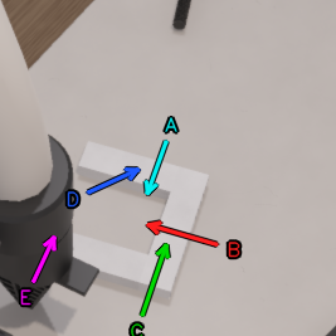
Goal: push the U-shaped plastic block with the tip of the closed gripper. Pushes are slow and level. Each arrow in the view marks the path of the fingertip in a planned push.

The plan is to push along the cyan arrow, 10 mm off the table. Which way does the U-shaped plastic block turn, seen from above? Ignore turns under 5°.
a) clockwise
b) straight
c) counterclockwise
b
